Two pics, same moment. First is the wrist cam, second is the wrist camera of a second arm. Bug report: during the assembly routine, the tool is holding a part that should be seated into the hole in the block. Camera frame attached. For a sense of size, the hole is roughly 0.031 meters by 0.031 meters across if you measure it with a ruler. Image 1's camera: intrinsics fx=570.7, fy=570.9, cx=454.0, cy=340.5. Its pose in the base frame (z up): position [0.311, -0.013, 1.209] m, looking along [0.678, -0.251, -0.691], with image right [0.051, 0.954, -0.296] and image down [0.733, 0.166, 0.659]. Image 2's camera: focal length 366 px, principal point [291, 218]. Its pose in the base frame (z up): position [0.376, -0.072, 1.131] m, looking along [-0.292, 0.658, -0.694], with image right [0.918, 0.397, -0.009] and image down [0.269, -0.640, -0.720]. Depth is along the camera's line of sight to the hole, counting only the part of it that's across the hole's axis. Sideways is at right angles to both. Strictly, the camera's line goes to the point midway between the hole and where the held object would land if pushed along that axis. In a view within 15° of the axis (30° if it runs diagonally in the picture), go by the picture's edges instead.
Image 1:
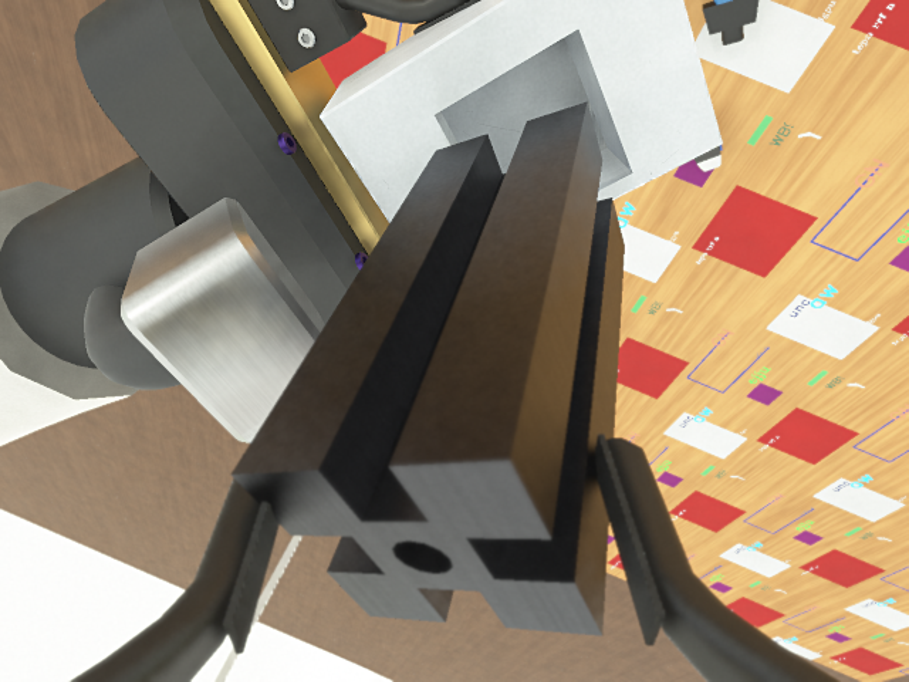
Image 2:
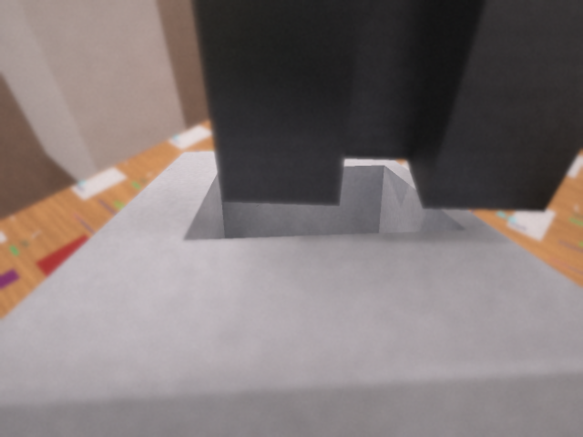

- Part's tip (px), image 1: [531, 198]
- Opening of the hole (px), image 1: [537, 145]
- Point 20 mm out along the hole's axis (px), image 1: [556, 175]
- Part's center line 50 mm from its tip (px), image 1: [478, 374]
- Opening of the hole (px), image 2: [311, 192]
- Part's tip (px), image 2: [364, 131]
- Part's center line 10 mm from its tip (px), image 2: [377, 46]
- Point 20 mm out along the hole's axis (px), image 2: [312, 42]
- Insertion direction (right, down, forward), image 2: [0.01, 0.93, 0.37]
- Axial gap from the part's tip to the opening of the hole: 9.5 mm
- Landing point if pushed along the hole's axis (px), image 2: [360, 203]
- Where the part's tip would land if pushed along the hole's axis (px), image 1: [524, 183]
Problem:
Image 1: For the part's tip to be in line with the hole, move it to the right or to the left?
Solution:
Right
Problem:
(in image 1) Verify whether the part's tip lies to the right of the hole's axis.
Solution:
No
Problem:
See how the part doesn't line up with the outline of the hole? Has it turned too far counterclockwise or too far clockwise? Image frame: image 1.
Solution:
clockwise
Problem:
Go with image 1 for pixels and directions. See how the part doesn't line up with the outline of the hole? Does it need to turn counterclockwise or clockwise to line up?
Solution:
counterclockwise
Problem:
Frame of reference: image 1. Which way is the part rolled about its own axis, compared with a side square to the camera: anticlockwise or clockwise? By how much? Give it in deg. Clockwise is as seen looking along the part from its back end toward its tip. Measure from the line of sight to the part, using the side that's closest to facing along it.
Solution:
Anticlockwise, 33°
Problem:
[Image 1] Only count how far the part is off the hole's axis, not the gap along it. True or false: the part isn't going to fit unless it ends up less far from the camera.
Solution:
True
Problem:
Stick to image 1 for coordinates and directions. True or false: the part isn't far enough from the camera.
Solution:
False
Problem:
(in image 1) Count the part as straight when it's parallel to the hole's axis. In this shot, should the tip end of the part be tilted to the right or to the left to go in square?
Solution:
It should be tilted to the left.
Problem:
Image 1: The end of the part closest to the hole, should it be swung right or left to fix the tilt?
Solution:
It should be swung left.
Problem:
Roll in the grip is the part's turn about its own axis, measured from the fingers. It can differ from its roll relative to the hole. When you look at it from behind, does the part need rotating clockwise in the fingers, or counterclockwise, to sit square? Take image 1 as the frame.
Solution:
clockwise
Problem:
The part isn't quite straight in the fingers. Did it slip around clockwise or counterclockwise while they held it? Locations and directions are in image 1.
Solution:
It slipped around counterclockwise, 24 degrees.
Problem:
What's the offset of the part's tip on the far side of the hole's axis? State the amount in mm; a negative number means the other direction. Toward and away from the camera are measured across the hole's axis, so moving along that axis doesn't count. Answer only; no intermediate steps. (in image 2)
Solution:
-4.4
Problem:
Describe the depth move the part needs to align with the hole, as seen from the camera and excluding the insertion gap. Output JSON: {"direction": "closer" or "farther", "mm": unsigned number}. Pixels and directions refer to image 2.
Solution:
{"direction": "farther", "mm": 4.4}
